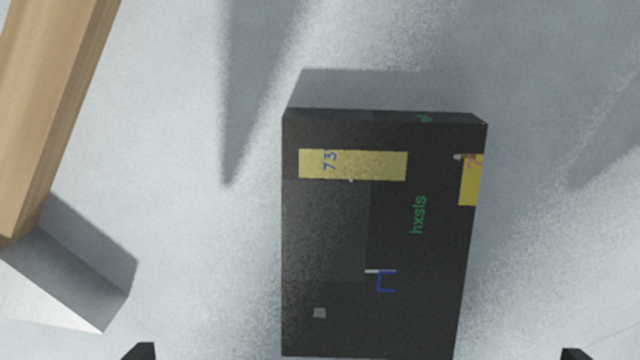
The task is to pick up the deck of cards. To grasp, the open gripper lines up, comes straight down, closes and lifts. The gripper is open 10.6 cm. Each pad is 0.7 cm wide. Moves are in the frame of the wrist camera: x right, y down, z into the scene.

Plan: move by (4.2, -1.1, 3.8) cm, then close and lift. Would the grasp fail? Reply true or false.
true

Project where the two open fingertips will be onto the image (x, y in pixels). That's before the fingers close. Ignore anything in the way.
(315, 278) and (625, 282)

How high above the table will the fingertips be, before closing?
0.5 cm
